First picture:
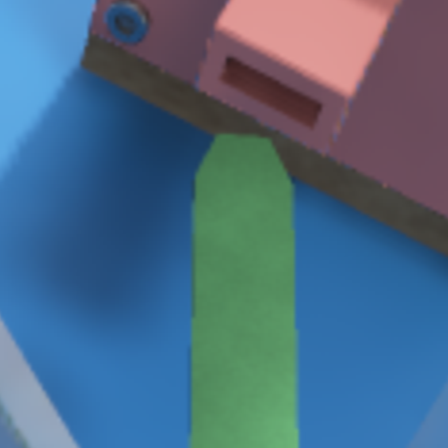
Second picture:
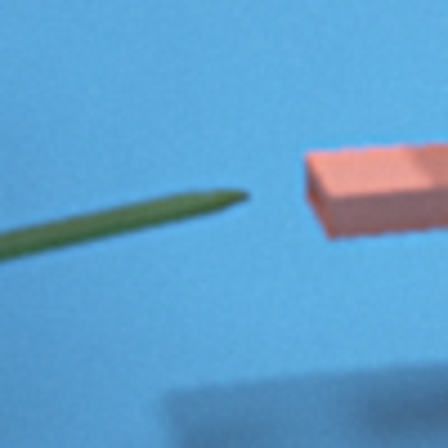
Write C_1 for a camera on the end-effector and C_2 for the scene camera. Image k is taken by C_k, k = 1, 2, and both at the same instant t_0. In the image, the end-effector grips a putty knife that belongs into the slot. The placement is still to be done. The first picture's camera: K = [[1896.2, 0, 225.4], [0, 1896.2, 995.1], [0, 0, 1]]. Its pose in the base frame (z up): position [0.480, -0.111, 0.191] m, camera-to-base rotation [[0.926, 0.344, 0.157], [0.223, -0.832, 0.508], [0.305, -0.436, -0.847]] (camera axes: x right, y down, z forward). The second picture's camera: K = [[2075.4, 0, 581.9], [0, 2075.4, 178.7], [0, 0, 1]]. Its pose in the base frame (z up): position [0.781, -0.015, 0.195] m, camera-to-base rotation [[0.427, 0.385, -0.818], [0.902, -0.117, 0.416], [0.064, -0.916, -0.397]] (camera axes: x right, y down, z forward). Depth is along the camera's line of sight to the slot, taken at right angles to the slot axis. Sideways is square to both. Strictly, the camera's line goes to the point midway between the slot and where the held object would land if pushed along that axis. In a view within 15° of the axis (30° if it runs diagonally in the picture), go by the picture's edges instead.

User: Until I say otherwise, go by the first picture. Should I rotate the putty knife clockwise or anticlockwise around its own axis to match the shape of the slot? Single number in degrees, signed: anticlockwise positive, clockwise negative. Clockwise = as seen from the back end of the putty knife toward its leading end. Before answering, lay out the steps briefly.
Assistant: Across its leading end, its midline runs from x=217, y=137 to x=268, y=141
Matched to the slot, that would run from x=218, y=132 to x=267, y=146
So it's rolled about 12° anticlockwise
Final answer: -12

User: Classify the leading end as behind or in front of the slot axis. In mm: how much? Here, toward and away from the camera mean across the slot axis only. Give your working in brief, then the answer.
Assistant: The first picture: leading end at x=242, y=139, slot at x=270, y=92
The second picture: leading end at x=242, y=193, slot at x=316, y=197
Let g be the gap along the axis, d the offset away from the first picture's camera, and s the offset to the right in the first picture
s ≈ -0.3 mm
In the first picture it looks 5.6 mm out along the axis: 0.57 g + 0.82 d = 5.6
In the second picture it looks 11.8 mm out along the axis: 0.98 g + 0.11 d - 0.19 s = 11.8
Solving: g = 12.2 mm, d = -1.6 mm
Final answer: In front, 1.6 mm
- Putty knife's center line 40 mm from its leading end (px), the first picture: x=243, y=406
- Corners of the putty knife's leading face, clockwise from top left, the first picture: x=217, y=133, x=268, y=137, x=267, y=145, x=217, y=141
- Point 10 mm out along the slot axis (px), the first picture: x=244, y=141
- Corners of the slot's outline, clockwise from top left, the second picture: x=307, y=173, x=325, y=202, x=324, y=221, x=307, y=192
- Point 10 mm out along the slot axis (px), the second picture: x=256, y=202
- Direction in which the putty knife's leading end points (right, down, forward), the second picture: [0.78, -0.19, 0.60]
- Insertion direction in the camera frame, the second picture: [0.94, -0.08, 0.34]
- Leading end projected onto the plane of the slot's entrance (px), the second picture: x=316, y=187
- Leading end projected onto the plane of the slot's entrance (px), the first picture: x=275, y=79

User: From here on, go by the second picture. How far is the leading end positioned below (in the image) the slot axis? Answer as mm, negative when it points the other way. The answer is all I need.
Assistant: -1.6

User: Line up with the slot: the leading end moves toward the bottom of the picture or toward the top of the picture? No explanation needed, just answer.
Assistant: Down

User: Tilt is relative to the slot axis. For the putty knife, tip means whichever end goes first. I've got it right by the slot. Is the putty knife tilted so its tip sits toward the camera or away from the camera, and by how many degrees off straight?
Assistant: Tip away from the camera, 17°

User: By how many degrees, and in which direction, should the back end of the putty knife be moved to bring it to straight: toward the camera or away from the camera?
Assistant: 17°, away from the camera
